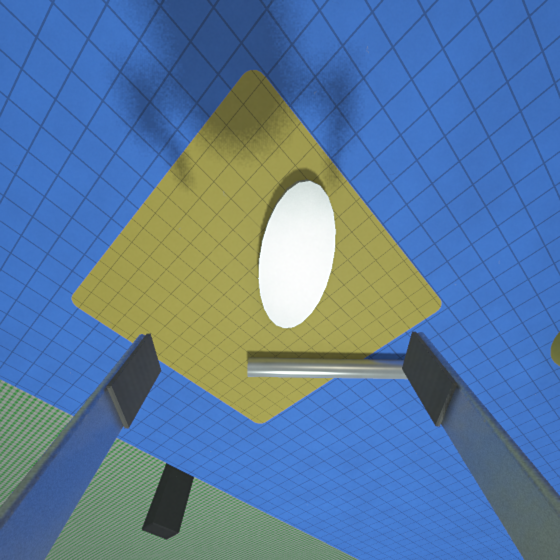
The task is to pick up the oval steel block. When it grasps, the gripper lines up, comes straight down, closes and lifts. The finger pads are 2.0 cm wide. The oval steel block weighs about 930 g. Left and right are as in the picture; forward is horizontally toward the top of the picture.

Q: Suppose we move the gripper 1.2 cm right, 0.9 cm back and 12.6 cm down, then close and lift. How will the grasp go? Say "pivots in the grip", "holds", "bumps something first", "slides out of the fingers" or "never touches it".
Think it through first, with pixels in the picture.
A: Open fingertips: (236, 261) and (351, 260)
Their height above the table: 1.0 cm
Way in: clear.
The fingers overlap it by 0.9 cm from their tips.
Width at the pads: 6.3 cm
Once gripped, the pads press on it about 5° from head-on.
Weight: about 930 g
Center of mass: (295, 260), 0.1 cm horizontally from the middle of where it's gripped
The pads can hold that.
Answer: holds
